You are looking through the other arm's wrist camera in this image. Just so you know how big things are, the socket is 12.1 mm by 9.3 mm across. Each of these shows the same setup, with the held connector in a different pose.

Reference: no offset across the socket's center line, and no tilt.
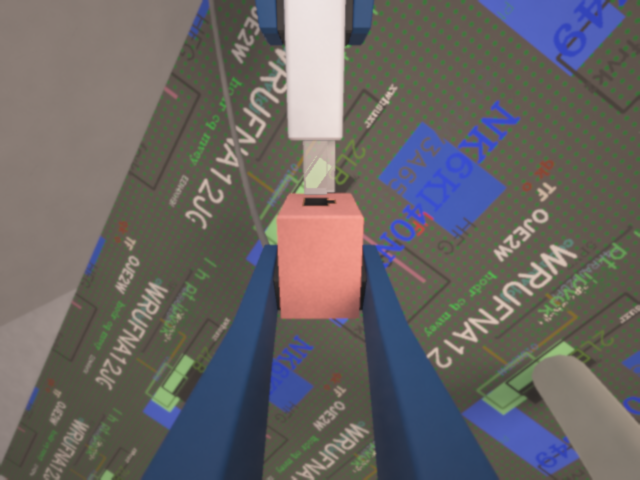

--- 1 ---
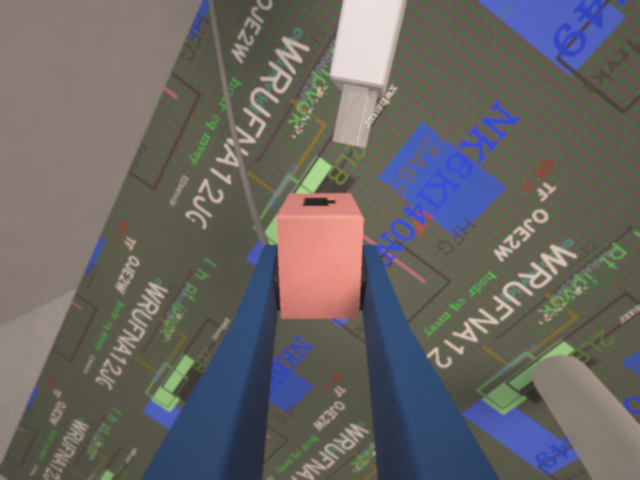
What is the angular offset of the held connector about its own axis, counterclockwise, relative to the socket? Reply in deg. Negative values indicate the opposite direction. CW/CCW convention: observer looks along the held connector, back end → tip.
-12

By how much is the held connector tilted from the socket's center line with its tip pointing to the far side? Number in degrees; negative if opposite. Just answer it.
-1

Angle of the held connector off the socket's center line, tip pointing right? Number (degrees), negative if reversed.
-11
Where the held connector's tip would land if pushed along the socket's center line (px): [345, 200]

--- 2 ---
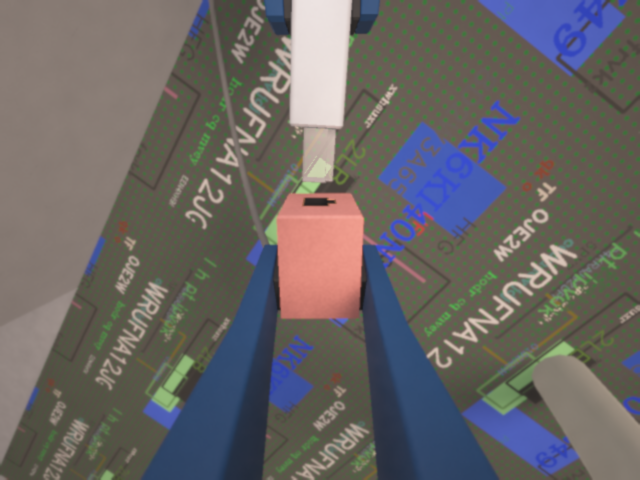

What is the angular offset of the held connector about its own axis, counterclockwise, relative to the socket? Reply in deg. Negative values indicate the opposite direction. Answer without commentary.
0

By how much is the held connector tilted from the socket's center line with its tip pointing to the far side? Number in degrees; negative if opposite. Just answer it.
0

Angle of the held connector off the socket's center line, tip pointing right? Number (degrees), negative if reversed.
-3
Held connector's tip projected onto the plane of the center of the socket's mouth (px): [314, 200]

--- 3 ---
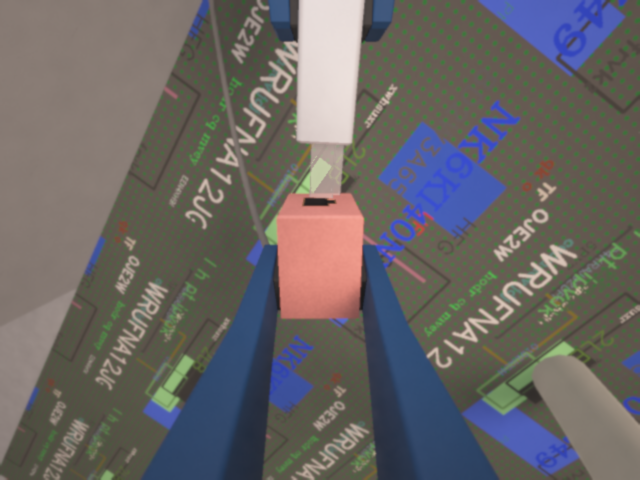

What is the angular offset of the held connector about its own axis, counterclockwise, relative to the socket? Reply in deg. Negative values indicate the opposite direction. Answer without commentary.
0

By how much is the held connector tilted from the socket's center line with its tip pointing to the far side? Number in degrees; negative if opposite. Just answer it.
5

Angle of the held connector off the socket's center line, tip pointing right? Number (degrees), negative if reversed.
-3
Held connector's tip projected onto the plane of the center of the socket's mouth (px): [321, 202]

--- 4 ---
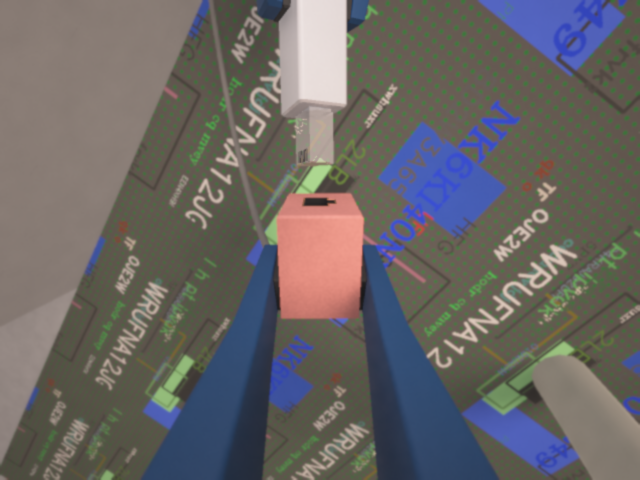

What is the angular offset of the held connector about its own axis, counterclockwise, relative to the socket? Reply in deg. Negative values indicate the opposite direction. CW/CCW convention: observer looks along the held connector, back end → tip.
24

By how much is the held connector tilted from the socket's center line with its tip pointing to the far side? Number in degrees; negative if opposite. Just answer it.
-11

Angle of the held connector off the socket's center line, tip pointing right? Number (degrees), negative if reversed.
0
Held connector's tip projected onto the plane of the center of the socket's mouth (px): [313, 200]

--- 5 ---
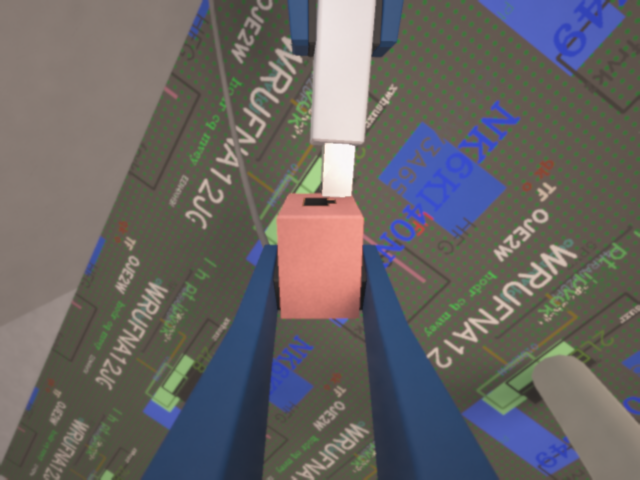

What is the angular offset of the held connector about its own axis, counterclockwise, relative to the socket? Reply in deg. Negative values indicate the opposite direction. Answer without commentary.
4

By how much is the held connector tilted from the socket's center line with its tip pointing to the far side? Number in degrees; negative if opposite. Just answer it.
-6

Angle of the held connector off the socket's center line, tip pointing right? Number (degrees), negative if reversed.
-3
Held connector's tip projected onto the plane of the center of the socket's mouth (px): [331, 201]

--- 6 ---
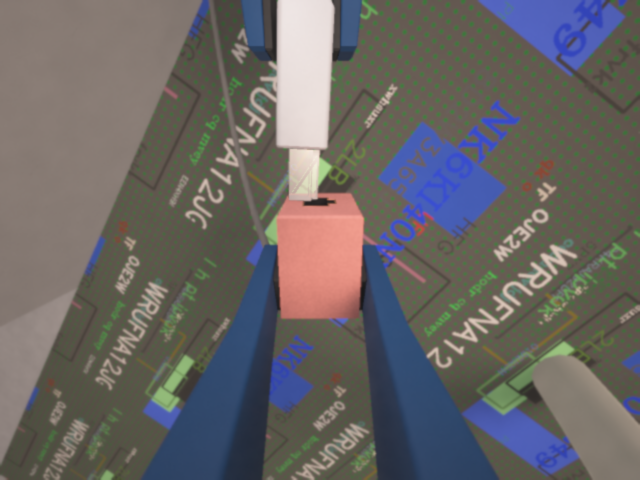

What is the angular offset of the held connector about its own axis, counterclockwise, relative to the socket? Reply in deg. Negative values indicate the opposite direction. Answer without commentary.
7

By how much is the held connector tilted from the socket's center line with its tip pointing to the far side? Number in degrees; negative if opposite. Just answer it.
-3

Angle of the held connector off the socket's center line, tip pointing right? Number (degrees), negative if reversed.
-3
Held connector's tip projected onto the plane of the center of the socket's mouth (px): [299, 199]

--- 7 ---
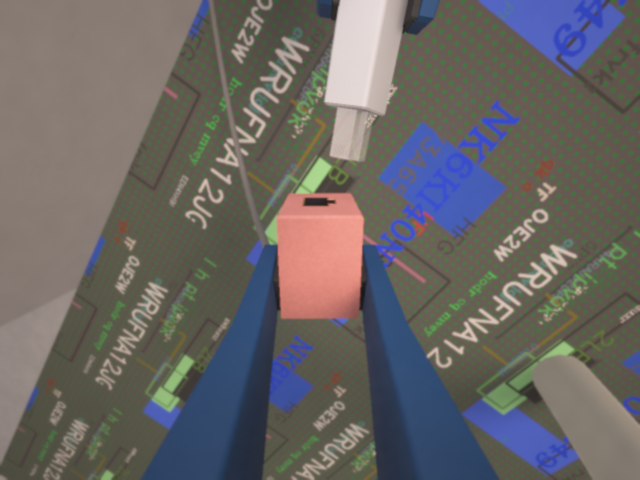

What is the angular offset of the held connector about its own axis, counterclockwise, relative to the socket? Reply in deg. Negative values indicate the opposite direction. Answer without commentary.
-30

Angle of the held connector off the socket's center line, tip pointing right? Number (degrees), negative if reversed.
-9
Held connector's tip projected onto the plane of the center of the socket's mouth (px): [345, 193]
